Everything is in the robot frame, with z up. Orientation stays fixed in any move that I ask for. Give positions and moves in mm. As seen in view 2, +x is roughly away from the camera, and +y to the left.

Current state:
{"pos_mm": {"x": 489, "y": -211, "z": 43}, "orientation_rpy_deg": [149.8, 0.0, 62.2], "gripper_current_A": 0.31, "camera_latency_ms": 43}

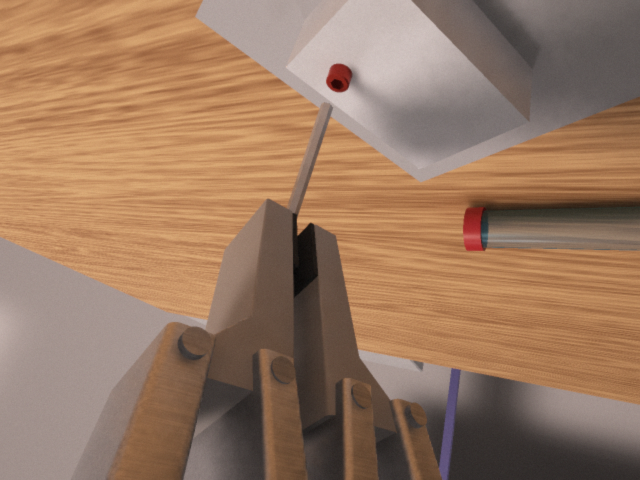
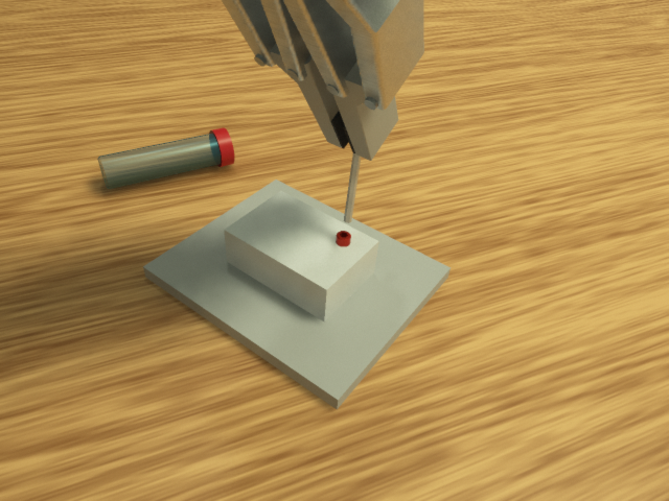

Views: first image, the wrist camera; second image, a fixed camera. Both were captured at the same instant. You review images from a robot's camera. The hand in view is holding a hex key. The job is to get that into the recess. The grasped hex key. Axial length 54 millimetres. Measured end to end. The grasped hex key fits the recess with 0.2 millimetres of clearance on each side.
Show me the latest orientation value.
[149.8, 0.0, 62.2]

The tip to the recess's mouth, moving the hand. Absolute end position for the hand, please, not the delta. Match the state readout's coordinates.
{"x": 487, "y": -210, "z": 36}
